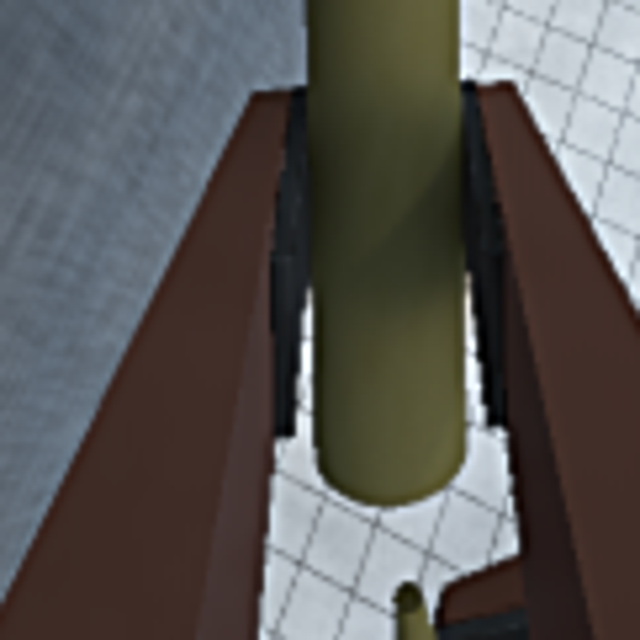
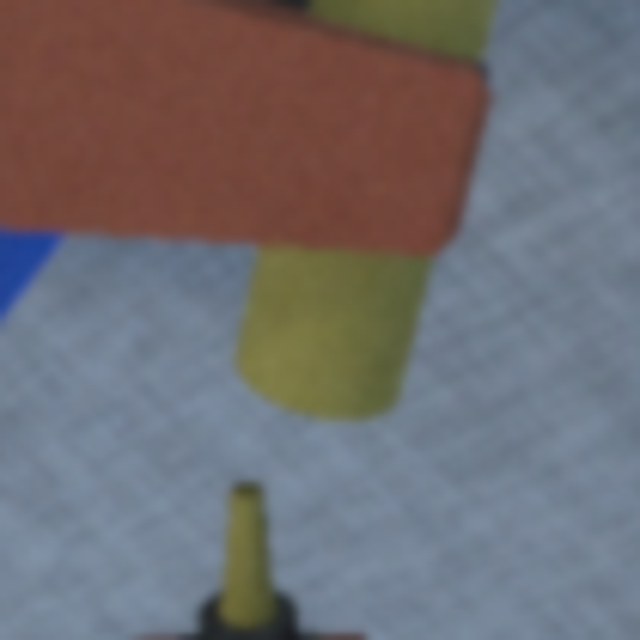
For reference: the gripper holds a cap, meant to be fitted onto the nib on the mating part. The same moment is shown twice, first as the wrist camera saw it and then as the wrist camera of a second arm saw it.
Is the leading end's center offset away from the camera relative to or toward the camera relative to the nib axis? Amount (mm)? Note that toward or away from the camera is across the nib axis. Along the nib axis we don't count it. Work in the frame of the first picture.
Away, 5.8 mm
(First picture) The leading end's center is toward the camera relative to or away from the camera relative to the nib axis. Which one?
Away
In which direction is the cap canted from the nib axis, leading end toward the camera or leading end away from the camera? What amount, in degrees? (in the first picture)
Toward, 11.2°
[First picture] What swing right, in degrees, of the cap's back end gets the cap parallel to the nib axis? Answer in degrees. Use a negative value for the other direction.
-8.5
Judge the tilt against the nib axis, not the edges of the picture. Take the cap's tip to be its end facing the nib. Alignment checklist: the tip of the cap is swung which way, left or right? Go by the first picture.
left
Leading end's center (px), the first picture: (390, 450)
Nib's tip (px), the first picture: (408, 597)
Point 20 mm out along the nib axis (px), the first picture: (376, 413)
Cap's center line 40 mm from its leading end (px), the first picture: (382, 11)
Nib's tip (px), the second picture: (246, 488)
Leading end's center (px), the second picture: (316, 376)
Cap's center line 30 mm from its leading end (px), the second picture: (396, 32)
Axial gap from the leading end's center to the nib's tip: 9.4 mm
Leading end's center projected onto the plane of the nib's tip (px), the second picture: (317, 486)
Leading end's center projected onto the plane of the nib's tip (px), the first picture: (404, 531)
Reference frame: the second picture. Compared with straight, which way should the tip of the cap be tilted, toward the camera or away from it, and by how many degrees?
Toward the camera, 6.9°
